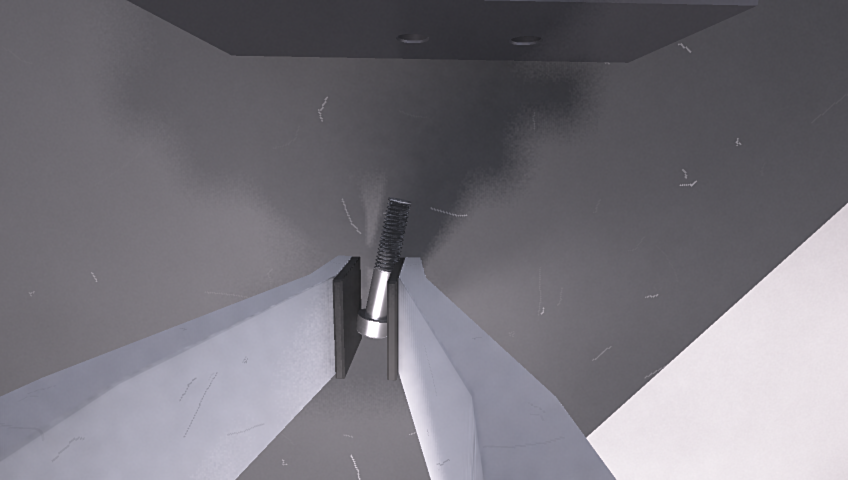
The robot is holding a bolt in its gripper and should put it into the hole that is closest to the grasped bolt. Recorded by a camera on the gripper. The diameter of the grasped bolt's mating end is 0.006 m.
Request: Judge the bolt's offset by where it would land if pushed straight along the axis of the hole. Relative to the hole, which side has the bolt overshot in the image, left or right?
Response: Left
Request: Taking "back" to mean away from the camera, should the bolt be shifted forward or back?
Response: forward
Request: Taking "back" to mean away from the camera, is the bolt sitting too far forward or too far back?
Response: too far back
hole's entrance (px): (412, 38)
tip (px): (400, 199)
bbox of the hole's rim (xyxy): [397, 34, 427, 42]
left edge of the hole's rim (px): (397, 38)
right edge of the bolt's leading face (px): (411, 202)
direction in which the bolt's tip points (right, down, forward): [0.21, -0.96, -0.16]
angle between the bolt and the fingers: 88°
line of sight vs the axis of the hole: 76°
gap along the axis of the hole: 35.9 mm
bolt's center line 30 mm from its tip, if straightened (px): (399, 316)
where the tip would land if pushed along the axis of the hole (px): (400, 39)
